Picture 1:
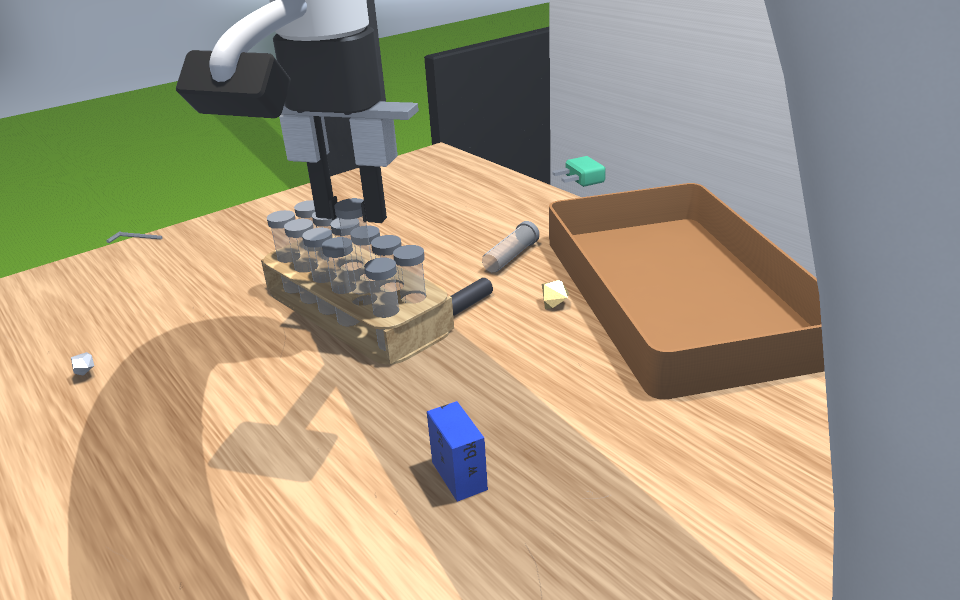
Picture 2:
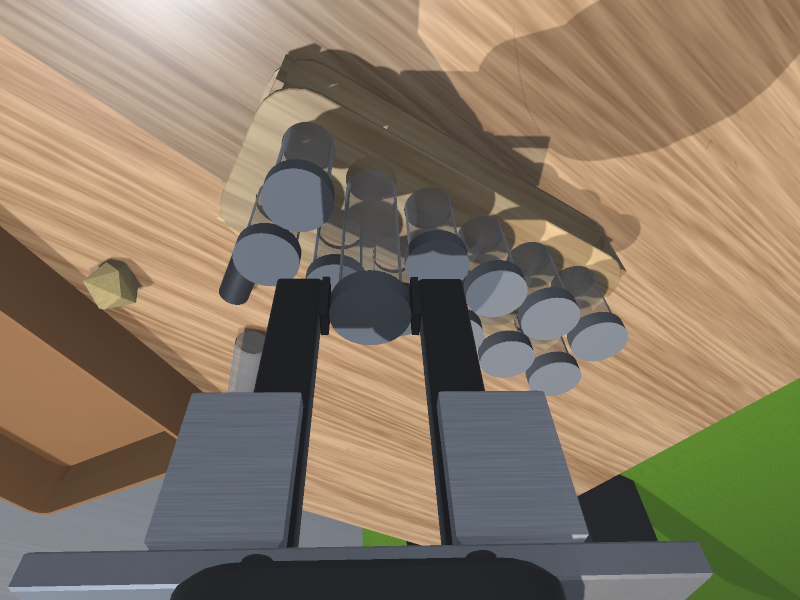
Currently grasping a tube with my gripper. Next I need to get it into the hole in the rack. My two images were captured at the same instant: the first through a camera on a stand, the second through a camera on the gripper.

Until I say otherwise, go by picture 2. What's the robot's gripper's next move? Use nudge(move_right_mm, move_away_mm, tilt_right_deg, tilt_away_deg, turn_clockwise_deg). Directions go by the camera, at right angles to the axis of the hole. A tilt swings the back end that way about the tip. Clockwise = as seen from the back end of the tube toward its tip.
nudge(0.0, 0.1, 0, 0, 0)
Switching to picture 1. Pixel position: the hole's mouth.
(364, 298)
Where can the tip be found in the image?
(362, 288)
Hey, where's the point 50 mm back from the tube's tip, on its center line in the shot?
(354, 229)
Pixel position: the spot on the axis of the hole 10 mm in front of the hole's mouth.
(362, 287)
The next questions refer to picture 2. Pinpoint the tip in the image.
(371, 191)
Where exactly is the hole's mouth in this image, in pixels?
(371, 179)
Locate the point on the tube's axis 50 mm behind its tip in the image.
(370, 272)
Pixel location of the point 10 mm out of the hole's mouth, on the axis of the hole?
(371, 192)
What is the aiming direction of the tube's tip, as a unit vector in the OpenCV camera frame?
[-0.03, -0.67, 0.74]
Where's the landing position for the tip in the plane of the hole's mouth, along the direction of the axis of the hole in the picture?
(371, 179)
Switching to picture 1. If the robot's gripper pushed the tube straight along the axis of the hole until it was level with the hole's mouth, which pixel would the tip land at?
(364, 298)
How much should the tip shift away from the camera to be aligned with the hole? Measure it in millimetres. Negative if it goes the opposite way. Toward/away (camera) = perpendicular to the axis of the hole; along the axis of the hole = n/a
0.1
